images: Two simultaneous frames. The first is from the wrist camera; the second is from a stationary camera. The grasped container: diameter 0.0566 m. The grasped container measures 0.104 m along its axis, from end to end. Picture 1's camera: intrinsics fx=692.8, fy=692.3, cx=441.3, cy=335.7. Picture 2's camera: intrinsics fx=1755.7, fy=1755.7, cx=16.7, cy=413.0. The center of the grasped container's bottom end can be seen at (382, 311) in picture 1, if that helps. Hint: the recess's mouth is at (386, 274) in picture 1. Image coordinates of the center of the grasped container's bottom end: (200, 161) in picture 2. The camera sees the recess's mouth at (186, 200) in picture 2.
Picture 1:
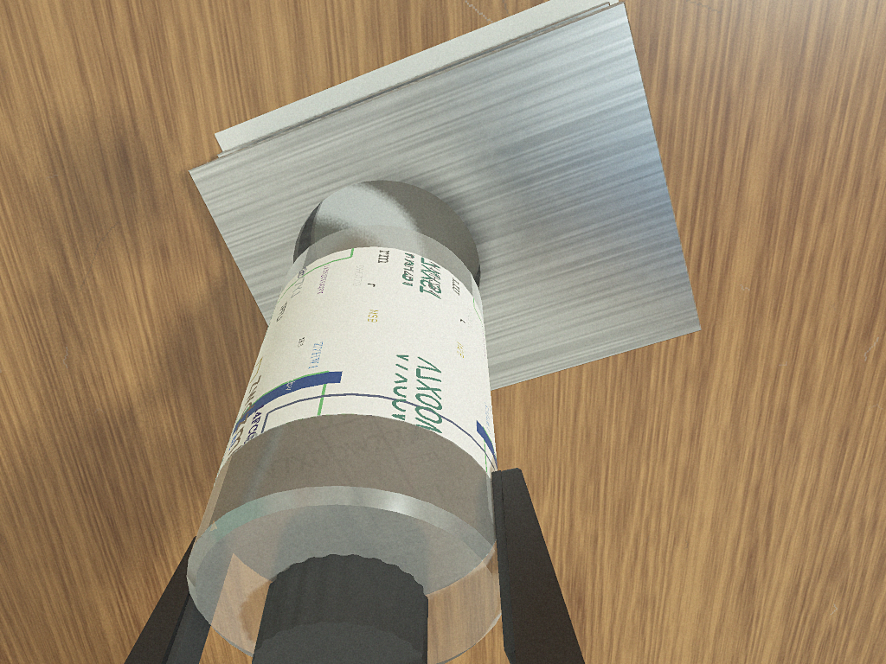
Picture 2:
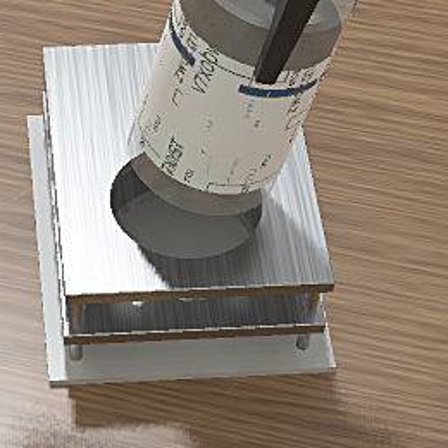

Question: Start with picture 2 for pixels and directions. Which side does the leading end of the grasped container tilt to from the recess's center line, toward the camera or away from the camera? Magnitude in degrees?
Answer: Toward, 2°
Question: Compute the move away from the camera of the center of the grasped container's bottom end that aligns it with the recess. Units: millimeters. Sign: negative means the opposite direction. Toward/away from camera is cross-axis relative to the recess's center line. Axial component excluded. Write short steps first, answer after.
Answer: Picture 2: leading end at (200, 161), recess at (186, 200)
Picture 1: leading end at (382, 311), recess at (386, 274)
Let g be the gap along the axis, d the offset away from picture 2's camera, and s the offset to the right in picture 2
s ≈ 3.7 mm
In picture 2 it looks 14.6 mm out along the axis: 0.68 g + 0.74 d = 14.6
In picture 1 it looks 2.5 mm across the axis (right is positive): 0.87 d + 0.49 s = 2.5
Solving: g = 20.6 mm, d = 0.8 mm
So: -0.8
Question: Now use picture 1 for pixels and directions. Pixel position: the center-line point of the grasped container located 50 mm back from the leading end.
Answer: (367, 436)
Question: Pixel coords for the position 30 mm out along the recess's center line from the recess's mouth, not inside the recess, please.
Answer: (372, 313)
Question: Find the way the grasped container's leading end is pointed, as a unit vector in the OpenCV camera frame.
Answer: [0.00, -0.59, 0.81]
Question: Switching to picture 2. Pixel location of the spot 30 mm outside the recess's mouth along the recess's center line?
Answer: (192, 143)
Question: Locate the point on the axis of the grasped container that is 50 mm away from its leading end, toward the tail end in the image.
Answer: (240, 61)
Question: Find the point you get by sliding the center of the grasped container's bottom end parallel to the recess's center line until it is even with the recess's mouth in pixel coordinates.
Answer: (196, 199)
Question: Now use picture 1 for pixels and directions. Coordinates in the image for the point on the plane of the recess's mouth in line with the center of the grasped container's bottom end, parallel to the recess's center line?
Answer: (391, 285)
